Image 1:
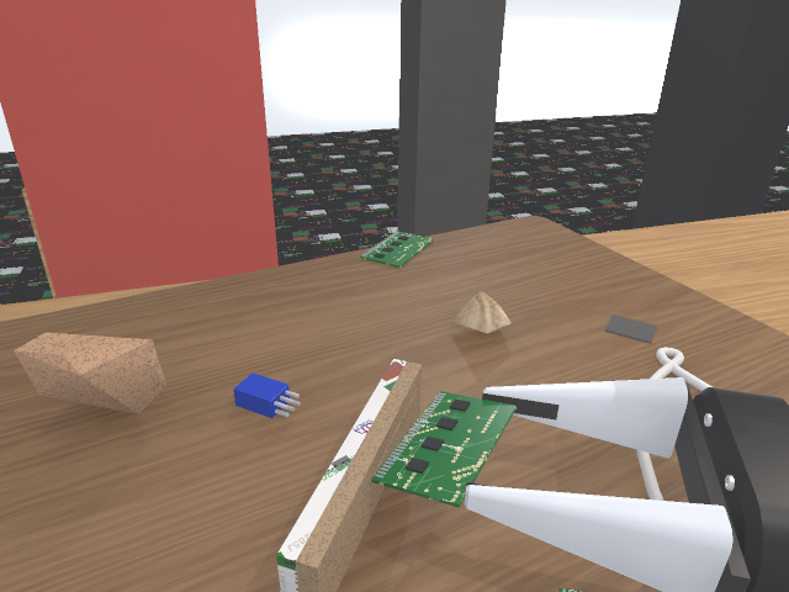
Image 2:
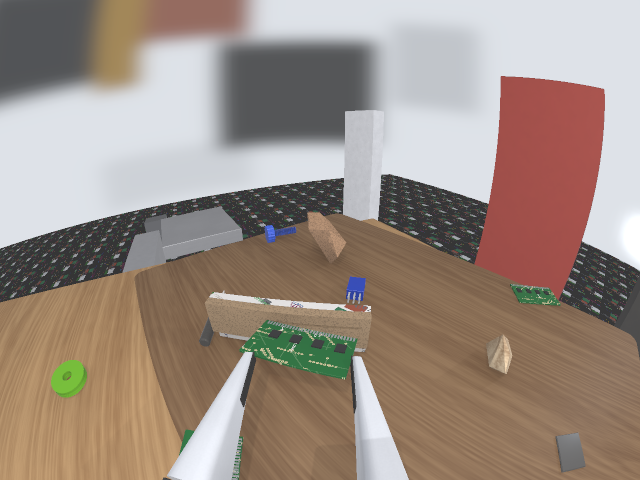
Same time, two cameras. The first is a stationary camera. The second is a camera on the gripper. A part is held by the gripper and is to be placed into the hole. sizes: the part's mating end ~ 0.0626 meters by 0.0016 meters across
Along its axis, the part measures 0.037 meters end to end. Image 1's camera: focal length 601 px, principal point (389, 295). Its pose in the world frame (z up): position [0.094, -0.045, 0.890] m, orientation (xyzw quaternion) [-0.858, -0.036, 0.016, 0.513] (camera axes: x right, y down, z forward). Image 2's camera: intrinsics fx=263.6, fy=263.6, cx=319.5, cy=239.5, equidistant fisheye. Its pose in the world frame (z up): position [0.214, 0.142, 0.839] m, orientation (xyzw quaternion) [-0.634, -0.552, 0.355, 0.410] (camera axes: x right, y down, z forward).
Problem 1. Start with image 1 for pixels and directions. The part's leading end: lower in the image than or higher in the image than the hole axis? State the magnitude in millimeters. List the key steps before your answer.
Leading end at (408, 432), hole at (397, 428)
Gap along the axis ≈ 5.8 mm
Pushed straight in, it lands at (395, 429)
Its miss has a component of 1.2 px toward the bottom of the picture
Scale that way ≈ 2.38 px/mm
Offset = 1.2 / 2.38 = 0.5 mm
Answer: Lower, 0.5 mm
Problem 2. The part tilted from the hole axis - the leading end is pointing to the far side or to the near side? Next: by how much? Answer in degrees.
Far side, 14°
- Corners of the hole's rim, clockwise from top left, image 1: (417, 385), (417, 389), (372, 480), (372, 476)
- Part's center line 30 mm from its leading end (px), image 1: (474, 448)
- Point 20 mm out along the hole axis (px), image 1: (442, 438)
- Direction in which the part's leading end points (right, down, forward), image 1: [-0.86, -0.10, 0.50]
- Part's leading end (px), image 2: (310, 330)
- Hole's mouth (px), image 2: (313, 325)
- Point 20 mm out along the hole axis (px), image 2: (309, 347)
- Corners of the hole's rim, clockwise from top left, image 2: (269, 320), (360, 327), (359, 329), (269, 322)
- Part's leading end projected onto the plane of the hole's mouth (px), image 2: (311, 324)
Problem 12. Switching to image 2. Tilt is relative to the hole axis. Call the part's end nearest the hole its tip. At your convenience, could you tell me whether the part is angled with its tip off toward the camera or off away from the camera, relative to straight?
Away
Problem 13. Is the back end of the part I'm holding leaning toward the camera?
Yes.
